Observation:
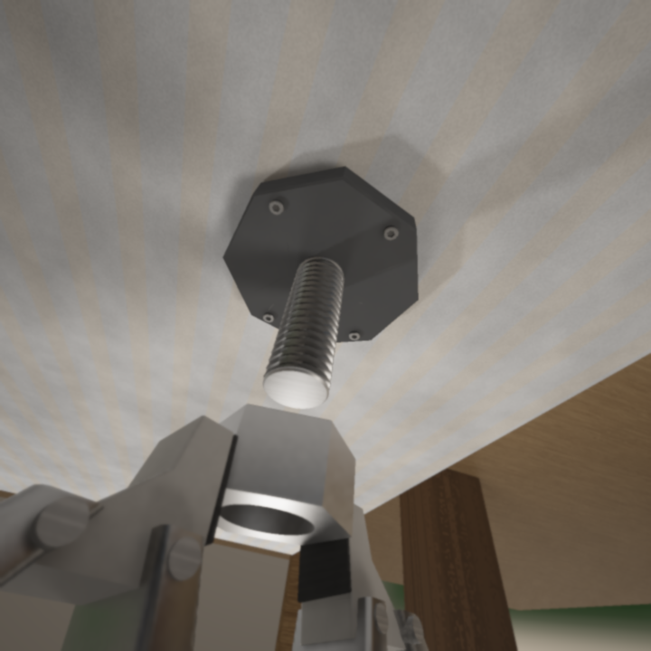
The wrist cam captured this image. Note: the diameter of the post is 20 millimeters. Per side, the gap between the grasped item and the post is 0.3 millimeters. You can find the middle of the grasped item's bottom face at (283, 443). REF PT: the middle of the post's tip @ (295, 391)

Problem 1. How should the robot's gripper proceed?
It's lined up and straight, so push it straight on.
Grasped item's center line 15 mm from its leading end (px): (268, 510)
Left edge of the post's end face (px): (264, 384)
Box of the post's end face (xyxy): [264, 371, 326, 408]
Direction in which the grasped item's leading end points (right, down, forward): [0.12, -0.69, 0.72]
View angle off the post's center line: 57°
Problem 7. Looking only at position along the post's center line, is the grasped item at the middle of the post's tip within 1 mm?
No
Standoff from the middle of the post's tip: 15.8 mm
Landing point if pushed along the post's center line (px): (295, 390)
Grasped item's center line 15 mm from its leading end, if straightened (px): (268, 510)
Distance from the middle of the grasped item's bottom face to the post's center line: 0.1 mm
